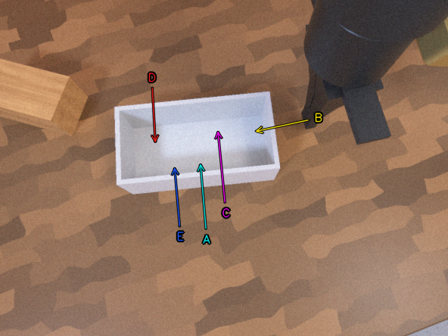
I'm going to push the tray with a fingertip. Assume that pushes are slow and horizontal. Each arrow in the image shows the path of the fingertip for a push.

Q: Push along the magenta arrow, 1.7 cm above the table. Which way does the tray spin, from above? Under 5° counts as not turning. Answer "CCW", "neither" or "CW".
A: CCW

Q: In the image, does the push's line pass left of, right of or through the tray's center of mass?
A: Right of it

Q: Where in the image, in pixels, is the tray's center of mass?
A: (198, 146)
